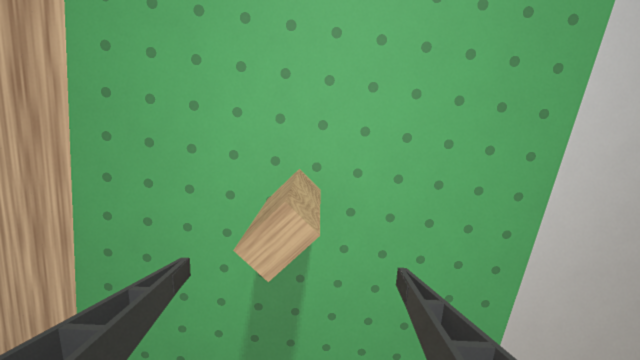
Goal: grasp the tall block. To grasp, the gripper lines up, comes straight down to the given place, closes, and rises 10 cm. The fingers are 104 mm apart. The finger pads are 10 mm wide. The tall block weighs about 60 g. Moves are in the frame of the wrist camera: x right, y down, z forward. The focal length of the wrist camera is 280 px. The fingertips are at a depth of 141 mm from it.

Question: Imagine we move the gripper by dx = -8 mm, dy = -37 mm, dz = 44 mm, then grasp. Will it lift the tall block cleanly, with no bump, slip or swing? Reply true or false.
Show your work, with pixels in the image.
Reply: Open fingertips: [209, 189] and [366, 197]
Their height above the table: 58 mm
Way in: clear.
The fingers overlap it by 41 mm from their tips.
They meet a corner or a slope.
That's too steep for friction to hold.
Answer: false
